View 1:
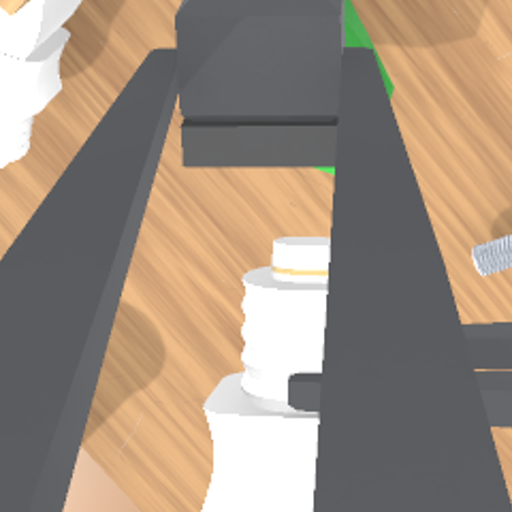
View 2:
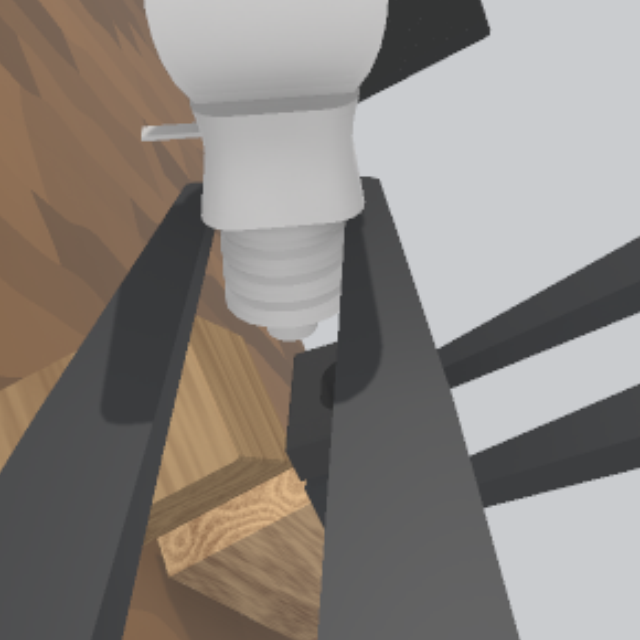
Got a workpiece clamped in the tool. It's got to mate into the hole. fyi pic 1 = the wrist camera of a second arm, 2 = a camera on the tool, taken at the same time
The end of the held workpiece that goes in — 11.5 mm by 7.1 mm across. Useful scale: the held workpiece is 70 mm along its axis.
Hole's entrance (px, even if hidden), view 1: (268, 141)
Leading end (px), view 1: (310, 241)
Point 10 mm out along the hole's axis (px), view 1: (270, 203)
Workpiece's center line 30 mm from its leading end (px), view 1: (307, 442)
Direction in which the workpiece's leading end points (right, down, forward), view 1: [0.01, -1.00, 0.02]
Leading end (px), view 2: (291, 317)
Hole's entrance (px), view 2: (344, 381)
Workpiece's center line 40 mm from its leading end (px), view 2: (272, 52)
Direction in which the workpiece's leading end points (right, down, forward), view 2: [0.03, 0.92, 0.40]
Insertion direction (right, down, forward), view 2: [0.34, 0.85, 0.39]
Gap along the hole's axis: 16.9 mm
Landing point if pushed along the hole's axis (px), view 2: (335, 409)
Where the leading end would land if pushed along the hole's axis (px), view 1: (308, 137)

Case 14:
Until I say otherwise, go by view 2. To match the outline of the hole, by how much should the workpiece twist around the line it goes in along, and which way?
Clockwise, 6°.

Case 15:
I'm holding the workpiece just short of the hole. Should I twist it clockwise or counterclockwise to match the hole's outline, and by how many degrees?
Clockwise, 6 degrees.

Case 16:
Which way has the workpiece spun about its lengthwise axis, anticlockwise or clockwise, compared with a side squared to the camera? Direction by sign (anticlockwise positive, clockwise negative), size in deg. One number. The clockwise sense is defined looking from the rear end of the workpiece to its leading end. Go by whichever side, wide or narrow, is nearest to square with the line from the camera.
0

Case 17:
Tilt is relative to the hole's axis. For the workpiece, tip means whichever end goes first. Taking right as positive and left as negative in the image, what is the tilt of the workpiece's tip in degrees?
-18°

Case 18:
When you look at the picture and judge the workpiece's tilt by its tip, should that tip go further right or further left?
The tip should go further right.

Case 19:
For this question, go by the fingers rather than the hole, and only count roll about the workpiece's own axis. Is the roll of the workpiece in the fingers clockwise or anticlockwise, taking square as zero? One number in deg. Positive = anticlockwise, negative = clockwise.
6

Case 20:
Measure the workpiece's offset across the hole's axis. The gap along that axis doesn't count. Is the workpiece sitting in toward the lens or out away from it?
in

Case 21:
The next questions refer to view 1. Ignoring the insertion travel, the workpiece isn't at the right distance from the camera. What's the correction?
Bring it closer to the camera.

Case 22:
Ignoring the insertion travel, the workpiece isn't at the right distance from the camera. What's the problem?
It's too far from the camera.
